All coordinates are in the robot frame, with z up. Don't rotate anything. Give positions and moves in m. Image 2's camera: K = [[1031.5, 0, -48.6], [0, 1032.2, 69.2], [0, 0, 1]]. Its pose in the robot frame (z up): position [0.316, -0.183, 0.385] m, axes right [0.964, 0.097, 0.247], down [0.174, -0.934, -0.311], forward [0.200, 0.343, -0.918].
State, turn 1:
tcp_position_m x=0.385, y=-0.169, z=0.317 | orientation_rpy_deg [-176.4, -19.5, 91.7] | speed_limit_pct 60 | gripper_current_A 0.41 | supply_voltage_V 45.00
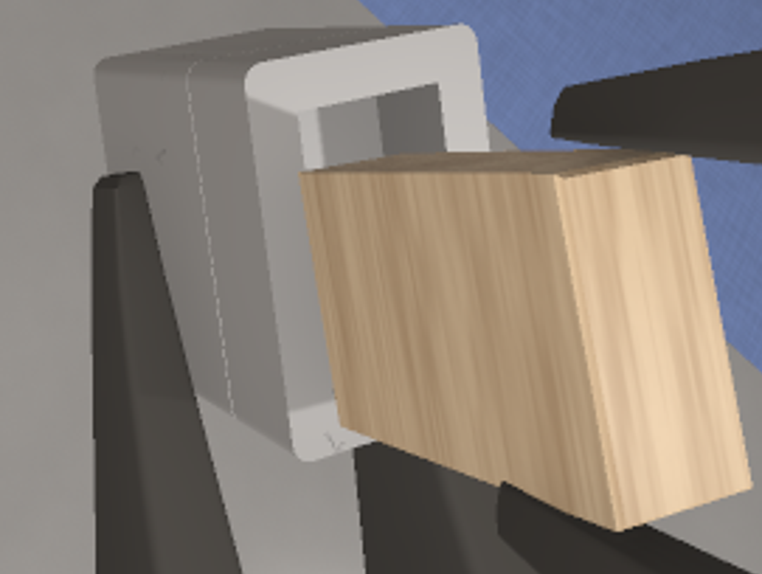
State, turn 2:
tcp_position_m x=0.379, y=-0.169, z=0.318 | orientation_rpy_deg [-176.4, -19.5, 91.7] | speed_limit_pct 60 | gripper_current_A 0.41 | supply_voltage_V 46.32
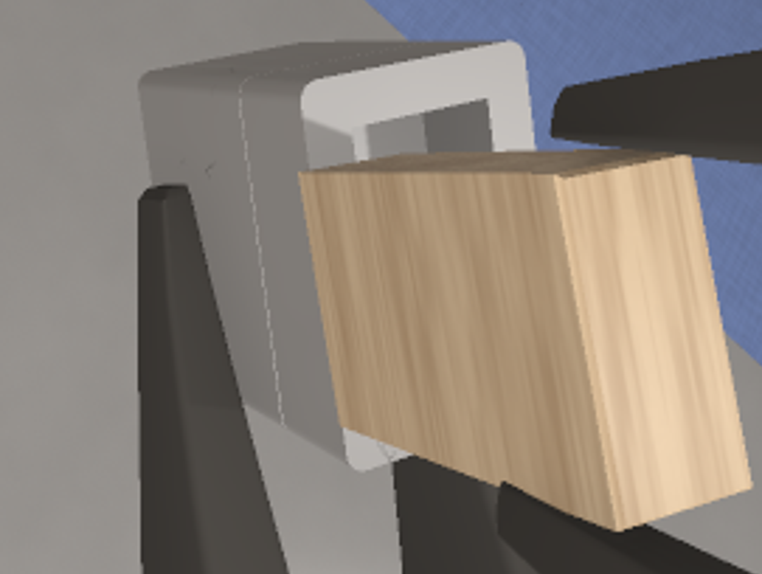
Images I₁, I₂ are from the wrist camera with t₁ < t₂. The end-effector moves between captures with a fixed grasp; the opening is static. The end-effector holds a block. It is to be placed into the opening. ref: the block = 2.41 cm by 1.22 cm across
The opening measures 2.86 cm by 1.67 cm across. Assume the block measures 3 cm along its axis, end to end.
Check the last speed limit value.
60%
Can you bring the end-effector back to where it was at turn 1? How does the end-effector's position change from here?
x=0.006, y=0.000, z=-0.001
